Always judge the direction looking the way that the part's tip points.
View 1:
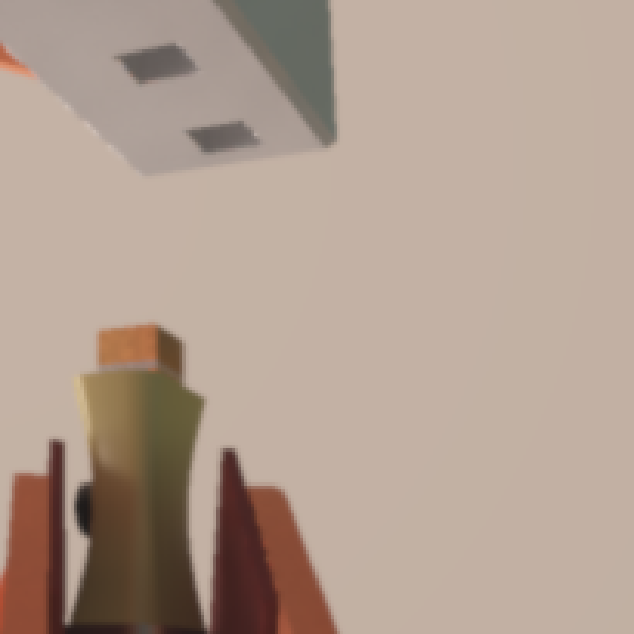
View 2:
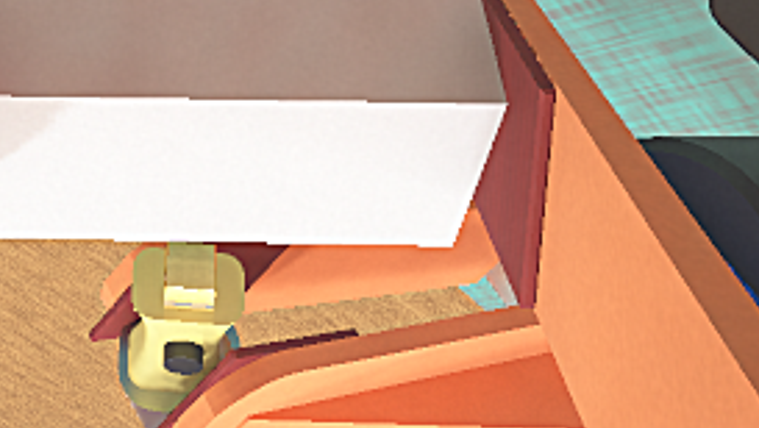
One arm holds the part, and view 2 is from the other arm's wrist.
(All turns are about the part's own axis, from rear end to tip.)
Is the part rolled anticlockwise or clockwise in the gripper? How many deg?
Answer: 31° anticlockwise

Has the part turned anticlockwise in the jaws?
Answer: Yes
